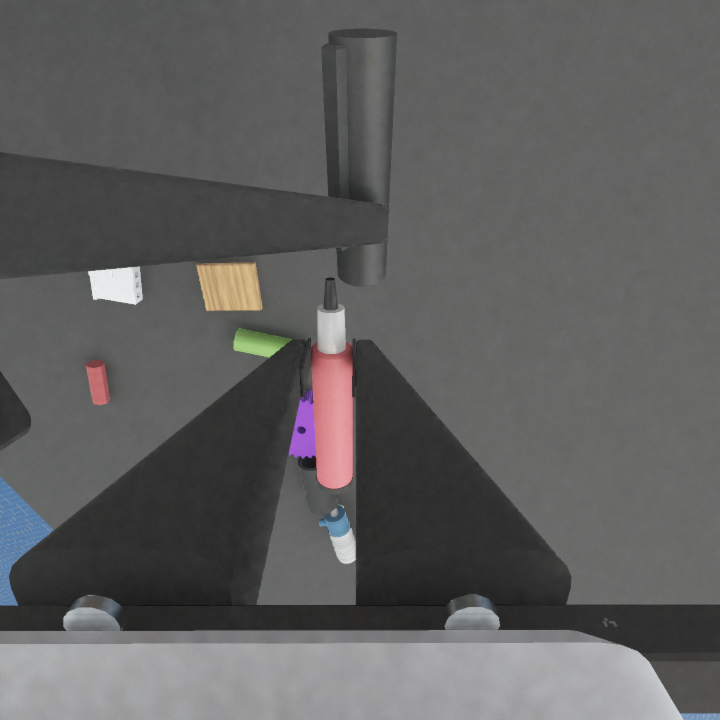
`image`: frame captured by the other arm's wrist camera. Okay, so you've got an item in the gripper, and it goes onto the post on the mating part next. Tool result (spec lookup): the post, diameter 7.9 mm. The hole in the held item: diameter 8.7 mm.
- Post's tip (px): [330, 278]
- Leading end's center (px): [361, 273]
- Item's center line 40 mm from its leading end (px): [362, 91]
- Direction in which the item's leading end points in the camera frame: [0.00, 0.73, 0.68]
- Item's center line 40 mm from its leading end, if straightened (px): [364, 87]
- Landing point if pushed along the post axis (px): [361, 279]

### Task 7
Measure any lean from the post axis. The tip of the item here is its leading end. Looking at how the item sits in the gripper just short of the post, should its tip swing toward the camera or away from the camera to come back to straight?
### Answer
Its tip should swing 12.4° toward the camera.

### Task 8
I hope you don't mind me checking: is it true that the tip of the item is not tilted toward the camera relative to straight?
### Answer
Yes

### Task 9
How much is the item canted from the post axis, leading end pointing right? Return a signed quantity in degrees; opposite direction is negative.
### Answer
+0.9

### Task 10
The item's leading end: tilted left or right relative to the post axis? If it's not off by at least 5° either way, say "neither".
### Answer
neither
